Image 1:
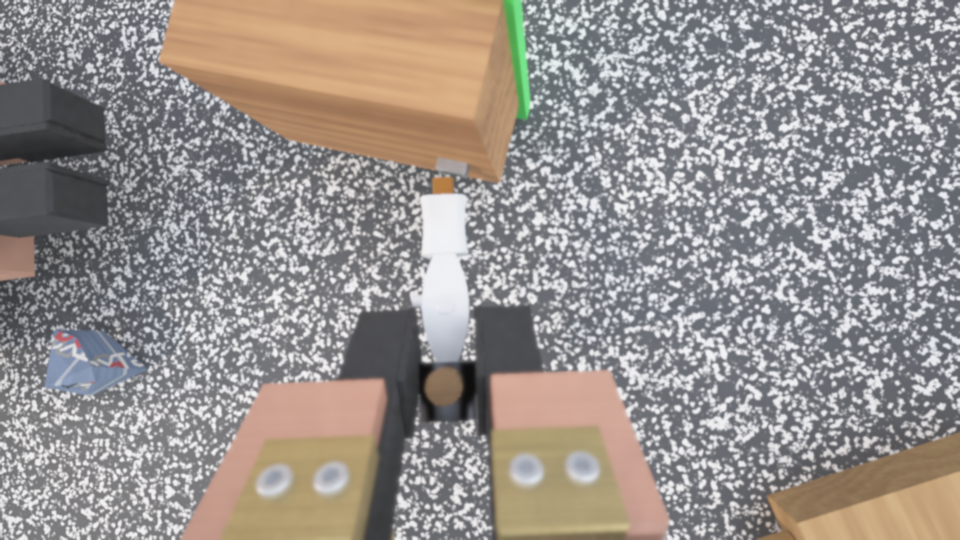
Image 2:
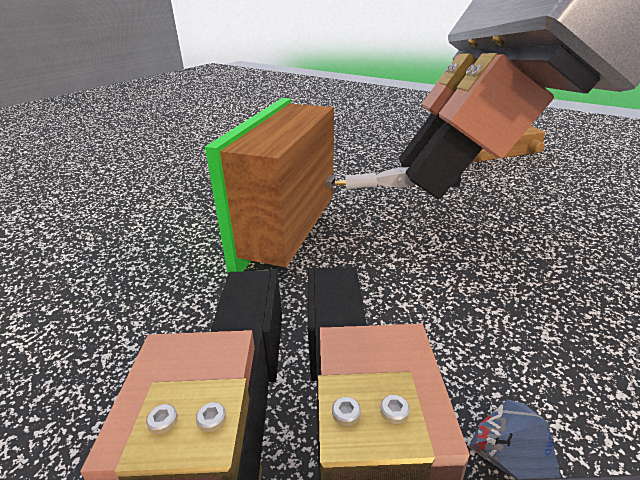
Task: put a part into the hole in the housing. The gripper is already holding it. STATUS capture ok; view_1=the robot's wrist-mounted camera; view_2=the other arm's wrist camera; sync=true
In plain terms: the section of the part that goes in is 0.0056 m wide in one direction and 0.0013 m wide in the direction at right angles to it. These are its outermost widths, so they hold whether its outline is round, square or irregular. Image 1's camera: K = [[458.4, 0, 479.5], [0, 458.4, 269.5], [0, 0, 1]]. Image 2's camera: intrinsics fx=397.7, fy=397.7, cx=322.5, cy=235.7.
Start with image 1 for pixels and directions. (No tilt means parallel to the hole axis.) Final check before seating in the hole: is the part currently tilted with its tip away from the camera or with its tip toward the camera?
It is tilted with its tip 11° away from the camera.
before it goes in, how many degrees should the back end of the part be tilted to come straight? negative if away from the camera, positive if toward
-11°
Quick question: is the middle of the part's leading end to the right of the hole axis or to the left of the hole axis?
Left
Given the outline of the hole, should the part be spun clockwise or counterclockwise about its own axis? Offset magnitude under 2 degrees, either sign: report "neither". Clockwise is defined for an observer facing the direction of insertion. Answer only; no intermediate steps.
Counterclockwise
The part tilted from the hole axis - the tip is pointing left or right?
Left
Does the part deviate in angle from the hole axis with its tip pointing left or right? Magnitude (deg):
14 degrees left
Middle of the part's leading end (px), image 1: (442, 177)
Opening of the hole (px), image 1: (451, 173)
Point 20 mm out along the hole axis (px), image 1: (433, 246)
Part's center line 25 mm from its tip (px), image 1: (445, 269)
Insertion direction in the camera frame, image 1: [0.23, -0.97, 0.02]
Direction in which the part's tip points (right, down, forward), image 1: [-0.04, -0.99, 0.17]
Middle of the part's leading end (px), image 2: (335, 183)
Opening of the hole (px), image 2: (333, 181)
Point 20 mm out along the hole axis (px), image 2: (370, 186)
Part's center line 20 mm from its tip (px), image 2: (373, 179)
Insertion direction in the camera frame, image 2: [-0.95, -0.16, 0.27]
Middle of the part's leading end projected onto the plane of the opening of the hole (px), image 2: (332, 183)
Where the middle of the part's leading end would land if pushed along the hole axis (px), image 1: (444, 172)
